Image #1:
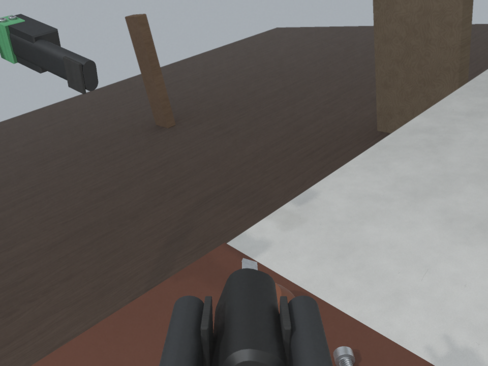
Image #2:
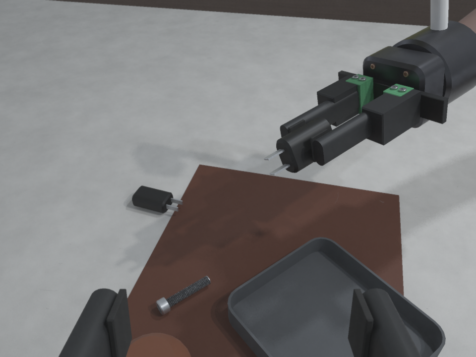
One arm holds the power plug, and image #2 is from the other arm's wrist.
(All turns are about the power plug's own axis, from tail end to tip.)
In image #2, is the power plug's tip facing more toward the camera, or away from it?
Toward
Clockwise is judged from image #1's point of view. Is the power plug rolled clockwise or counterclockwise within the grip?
Clockwise
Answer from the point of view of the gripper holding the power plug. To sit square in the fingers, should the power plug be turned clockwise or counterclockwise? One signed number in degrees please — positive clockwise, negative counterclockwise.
-19.6
